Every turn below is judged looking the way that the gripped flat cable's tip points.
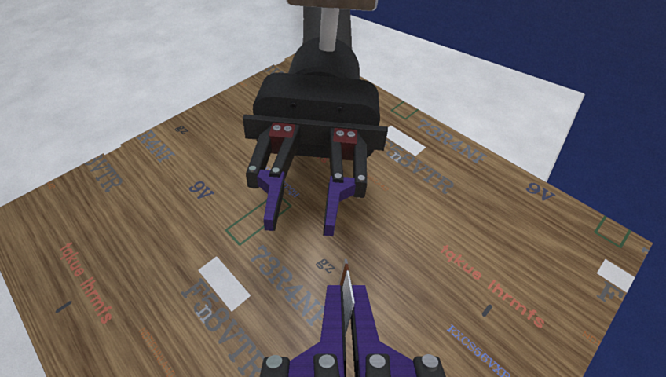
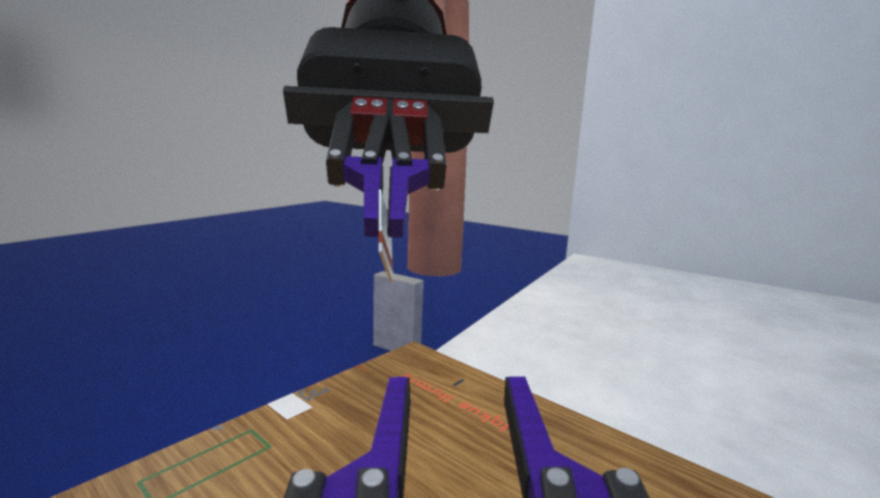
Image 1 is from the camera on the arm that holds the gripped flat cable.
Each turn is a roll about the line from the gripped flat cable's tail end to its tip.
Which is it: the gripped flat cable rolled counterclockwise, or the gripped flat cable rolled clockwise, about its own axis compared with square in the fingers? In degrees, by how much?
13 degrees clockwise
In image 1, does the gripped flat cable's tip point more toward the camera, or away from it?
away
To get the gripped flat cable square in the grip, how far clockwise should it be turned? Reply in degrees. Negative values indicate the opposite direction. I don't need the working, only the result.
-13
